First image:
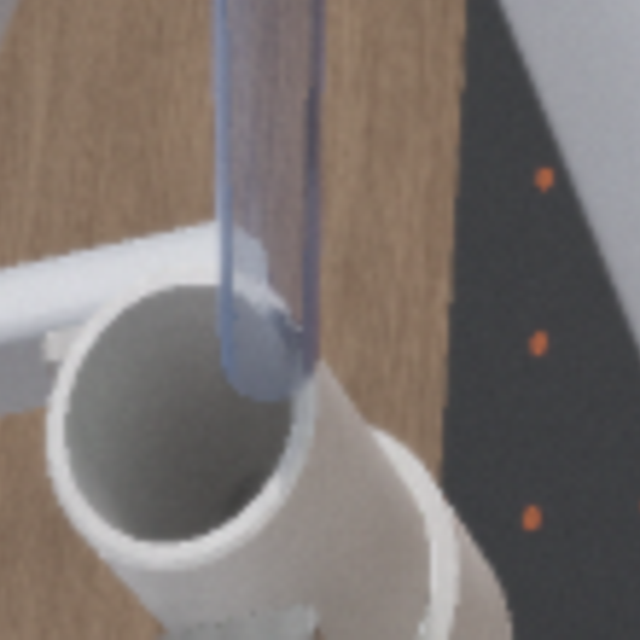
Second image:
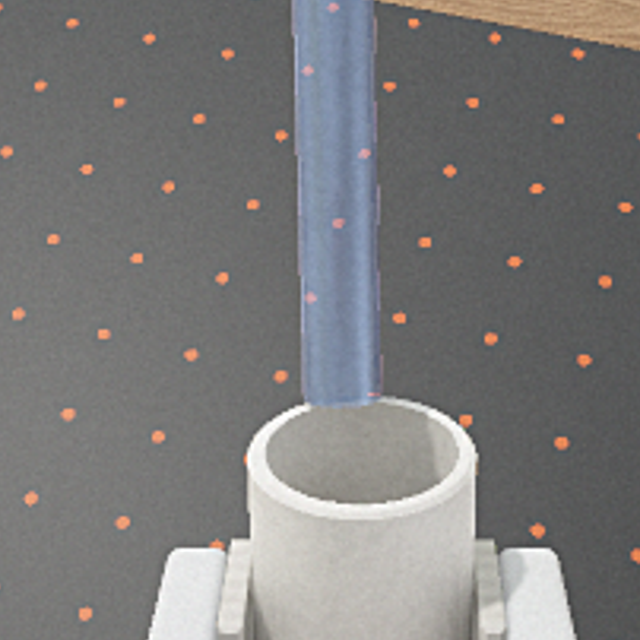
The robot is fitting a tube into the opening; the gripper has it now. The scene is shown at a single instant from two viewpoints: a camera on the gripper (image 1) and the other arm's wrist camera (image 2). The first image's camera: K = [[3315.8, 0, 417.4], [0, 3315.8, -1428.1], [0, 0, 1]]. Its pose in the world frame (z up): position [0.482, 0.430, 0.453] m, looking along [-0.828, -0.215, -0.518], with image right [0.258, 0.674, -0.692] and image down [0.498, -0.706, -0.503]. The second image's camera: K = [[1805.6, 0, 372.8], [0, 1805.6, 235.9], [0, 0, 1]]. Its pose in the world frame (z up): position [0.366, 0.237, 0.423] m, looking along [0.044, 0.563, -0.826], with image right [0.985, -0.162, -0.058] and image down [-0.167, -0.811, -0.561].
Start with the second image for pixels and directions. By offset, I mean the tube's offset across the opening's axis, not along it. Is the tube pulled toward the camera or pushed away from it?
pushed
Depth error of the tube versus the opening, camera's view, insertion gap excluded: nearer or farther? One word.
farther
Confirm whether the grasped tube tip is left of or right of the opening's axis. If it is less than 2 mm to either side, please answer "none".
none
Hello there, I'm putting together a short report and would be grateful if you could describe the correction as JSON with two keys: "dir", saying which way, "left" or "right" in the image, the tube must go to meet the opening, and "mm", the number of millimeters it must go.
{"dir": "right", "mm": 1.4}
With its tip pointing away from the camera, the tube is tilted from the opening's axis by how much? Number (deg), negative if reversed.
-15
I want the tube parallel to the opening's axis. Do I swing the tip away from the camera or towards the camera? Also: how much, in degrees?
Away, 15 degrees
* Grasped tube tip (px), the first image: [269, 349]
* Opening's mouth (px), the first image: [179, 410]
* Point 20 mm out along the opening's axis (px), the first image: [81, 285]
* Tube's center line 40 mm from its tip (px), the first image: [268, 12]
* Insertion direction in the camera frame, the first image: [0.23, 0.72, 0.66]
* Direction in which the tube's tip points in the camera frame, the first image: [-0.03, 0.78, 0.63]
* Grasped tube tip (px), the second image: [342, 397]
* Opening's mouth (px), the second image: [361, 450]
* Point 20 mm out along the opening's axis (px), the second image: [360, 203]
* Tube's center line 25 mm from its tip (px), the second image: [335, 71]
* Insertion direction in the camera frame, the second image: [0.00, 0.91, 0.42]
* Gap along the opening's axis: 0.9 mm
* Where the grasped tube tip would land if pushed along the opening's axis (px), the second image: [342, 407]
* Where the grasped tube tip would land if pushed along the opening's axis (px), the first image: [273, 355]
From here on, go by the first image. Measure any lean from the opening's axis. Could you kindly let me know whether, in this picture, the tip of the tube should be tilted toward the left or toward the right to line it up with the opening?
The tip should be tilted toward the right.
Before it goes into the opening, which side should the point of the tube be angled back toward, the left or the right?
It should be angled back toward the right.
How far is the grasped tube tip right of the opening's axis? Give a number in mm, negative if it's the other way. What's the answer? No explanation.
5.8
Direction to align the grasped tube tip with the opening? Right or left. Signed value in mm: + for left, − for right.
5.8
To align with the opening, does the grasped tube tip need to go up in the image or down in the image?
Down
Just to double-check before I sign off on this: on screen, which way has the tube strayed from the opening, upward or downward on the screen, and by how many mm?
Upward, 2.7 mm
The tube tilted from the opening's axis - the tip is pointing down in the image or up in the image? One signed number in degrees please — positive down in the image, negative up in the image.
4
